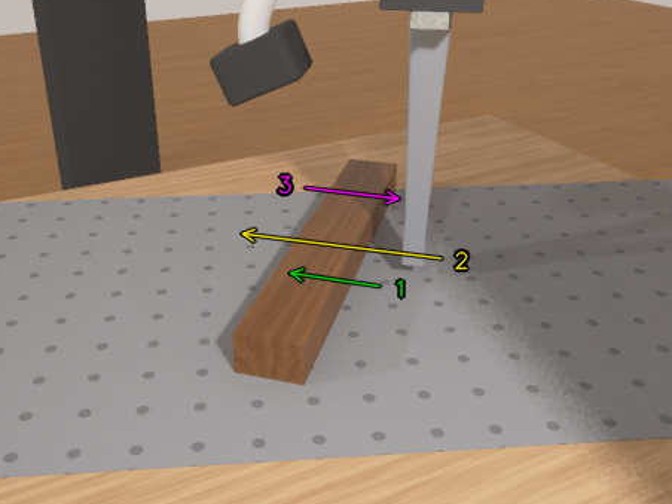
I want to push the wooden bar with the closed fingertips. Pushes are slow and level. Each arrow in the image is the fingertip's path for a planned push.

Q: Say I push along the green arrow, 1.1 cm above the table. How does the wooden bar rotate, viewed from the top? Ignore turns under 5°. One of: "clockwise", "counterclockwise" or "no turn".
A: clockwise

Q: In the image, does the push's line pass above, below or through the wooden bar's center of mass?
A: Below it

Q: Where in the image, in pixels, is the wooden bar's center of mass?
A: [332, 247]

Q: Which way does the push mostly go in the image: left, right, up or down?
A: left
